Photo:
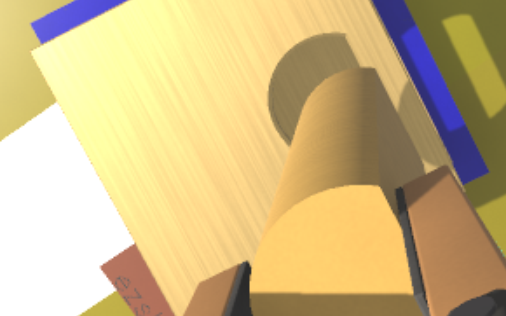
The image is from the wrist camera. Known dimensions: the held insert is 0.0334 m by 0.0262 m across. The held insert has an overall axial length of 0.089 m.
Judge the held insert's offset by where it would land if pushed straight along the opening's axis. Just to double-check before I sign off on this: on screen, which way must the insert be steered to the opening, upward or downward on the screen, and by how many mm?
Upward, 3.5 mm
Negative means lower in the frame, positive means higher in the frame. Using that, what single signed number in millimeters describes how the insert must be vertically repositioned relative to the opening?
+3.5 mm
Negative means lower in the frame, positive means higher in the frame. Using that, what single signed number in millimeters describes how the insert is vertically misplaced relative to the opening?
-3.5 mm
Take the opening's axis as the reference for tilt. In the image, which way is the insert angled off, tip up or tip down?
Tip up
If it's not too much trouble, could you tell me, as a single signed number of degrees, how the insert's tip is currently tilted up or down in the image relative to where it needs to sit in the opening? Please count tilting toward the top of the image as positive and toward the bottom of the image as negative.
+2°
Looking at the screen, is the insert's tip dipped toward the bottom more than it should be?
No
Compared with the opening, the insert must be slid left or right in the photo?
Left
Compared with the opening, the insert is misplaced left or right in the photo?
Right
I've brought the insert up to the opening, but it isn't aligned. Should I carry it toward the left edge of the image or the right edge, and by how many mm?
The left edge, 8.0 mm
